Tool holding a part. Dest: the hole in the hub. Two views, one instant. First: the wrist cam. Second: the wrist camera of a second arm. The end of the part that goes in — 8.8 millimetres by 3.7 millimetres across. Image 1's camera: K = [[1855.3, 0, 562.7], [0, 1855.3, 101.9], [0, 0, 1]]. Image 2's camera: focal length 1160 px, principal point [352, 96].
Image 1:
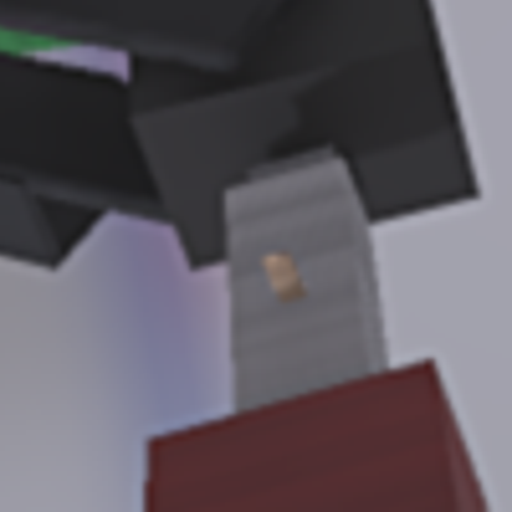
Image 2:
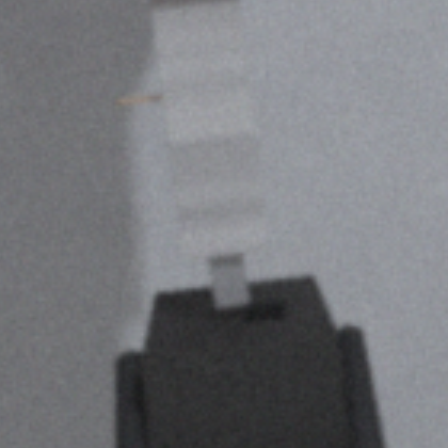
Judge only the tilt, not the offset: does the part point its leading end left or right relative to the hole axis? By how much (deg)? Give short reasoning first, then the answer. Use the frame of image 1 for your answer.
Leading end at [295, 171]
30 mm back along its center line: [314, 379]
If it were straight, that would be at [324, 384]
The difference has a component of 9.8 px left
At about 11.58 px/mm, that's 9.8 / 11.58 = 0.8 mm
Its tail end leans asin(0.8 / 30) = 2° that way, so its leading end points right
Answer: 2° right
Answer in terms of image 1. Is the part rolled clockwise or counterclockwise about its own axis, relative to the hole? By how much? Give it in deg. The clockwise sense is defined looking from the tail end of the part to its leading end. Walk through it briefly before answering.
Across its leading end, its midline runs from [255, 182] to [335, 159]
Matched to the hole, that would run from [255, 180] to [336, 161]
So it's rolled about 3° counterclockwise
Answer: 3° counterclockwise
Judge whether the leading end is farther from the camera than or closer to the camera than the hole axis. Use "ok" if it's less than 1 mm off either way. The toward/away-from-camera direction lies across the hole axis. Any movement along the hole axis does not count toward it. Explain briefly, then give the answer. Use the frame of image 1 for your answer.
Image 1: leading end at [295, 171], hole at [308, 184]
Image 2: leading end at [230, 297], hole at [264, 310]
Let g be the gap along the axis, d the offset away from image 1's camera, and s the offset to the right in image 1
s ≈ -1.1 mm
In image 1 it looks -1.5 mm out along the axis: 0.63 g + 0.77 d = -1.5
In image 2 it looks 1.9 mm out along the axis: 0.97 g - 0.03 d + 0.24 s = 1.9
Solving: g = 2.1 mm, d = -3.7 mm
Answer: closer
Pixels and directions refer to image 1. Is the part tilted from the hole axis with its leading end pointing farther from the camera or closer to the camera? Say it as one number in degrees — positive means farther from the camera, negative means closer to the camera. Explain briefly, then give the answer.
If it were straight, the part would be seen about 39° from end-on
It's seen about 37° from end-on
Its tail end leans 39 - 37 = 2° closer to the camera, so its leading end points farther from the camera
Answer: 2
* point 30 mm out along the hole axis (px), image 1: [338, 394]
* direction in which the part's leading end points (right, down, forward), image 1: [-0.17, -0.57, 0.80]
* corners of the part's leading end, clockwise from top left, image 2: [213, 291], [242, 287], [248, 304], [217, 308]
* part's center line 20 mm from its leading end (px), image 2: [209, 130]
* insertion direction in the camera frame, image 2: [0.09, 0.99, 0.06]
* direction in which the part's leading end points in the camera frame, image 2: [0.11, 0.99, 0.09]
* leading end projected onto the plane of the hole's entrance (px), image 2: [232, 315]
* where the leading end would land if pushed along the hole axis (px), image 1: [294, 158]
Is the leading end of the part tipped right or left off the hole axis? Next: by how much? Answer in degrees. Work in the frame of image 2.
2° right
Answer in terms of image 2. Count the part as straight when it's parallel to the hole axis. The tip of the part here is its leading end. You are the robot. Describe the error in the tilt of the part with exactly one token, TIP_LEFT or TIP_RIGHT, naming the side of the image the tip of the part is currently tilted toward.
TIP_RIGHT
